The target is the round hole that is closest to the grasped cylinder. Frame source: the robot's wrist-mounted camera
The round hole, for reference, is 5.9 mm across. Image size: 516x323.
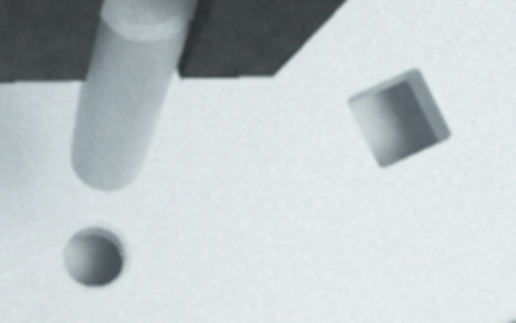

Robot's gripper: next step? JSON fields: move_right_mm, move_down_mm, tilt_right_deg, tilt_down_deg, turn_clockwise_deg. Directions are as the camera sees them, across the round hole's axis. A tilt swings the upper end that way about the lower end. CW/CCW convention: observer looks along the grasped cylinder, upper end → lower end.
{"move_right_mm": 0.6, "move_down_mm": 1.8, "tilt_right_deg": 0, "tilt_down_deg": 1, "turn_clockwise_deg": 0}
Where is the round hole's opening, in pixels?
(94, 256)
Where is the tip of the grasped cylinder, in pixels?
(107, 157)
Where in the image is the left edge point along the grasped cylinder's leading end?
(77, 157)
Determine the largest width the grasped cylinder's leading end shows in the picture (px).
59
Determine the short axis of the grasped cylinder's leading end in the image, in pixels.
57
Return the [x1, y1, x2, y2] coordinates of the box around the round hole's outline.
[63, 225, 126, 287]
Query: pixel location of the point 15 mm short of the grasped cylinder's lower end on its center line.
(122, 92)
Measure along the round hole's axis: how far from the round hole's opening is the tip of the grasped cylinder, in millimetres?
Unclear from nearly end-on: about 18 to 33 mm. A look from the side would help.
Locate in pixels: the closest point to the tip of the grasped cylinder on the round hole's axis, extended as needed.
(115, 181)
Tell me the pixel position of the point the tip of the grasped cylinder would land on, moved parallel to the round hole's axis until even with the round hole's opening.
(87, 237)
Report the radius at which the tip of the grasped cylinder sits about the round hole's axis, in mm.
2
